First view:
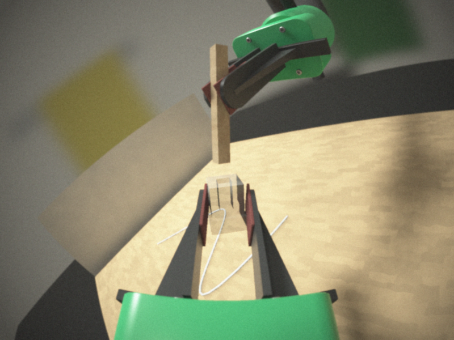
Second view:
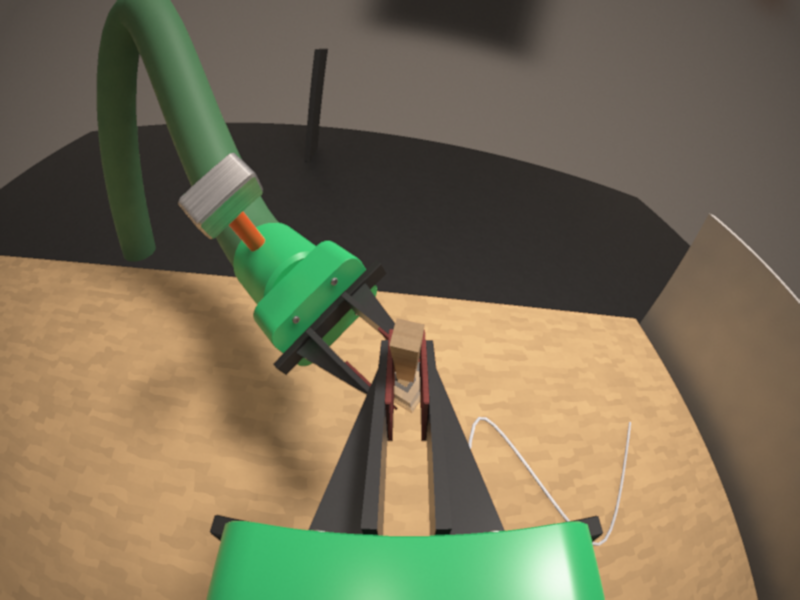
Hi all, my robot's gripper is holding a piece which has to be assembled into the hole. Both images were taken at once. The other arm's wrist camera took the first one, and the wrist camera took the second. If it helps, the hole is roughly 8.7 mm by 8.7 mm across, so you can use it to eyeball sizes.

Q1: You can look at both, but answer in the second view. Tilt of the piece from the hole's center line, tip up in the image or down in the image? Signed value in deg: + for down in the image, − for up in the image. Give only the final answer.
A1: -4
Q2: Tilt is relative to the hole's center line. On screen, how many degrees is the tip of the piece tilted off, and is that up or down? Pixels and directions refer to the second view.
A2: 4°, up
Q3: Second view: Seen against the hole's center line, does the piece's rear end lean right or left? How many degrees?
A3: right, 2°
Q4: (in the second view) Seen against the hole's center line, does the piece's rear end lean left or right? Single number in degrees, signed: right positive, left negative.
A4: 2
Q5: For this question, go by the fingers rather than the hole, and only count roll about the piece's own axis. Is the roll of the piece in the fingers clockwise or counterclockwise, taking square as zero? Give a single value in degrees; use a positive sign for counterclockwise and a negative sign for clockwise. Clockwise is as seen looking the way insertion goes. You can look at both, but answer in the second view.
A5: -13
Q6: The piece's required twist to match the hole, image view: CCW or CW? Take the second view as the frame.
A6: CW
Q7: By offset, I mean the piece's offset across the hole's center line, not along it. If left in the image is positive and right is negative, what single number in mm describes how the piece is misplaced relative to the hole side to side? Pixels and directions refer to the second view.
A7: -2 mm
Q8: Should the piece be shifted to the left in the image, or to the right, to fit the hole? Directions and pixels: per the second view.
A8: It should be shifted to the left.
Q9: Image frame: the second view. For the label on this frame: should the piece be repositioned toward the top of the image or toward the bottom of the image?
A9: Top
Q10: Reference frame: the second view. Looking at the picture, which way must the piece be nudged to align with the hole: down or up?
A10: Up
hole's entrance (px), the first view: [223, 180]
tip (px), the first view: [221, 162]
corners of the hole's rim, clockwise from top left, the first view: [216, 179], [229, 177], [232, 182], [218, 183]
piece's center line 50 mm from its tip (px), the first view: [219, 81]
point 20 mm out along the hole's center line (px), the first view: [221, 149]
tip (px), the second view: [407, 372]
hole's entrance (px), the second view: [403, 375]
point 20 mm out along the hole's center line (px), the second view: [401, 366]
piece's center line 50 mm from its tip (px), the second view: [407, 351]
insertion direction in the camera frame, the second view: [0.05, 0.41, 0.91]
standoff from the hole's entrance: 11 mm
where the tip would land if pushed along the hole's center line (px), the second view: [408, 377]
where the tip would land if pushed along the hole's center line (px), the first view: [222, 179]
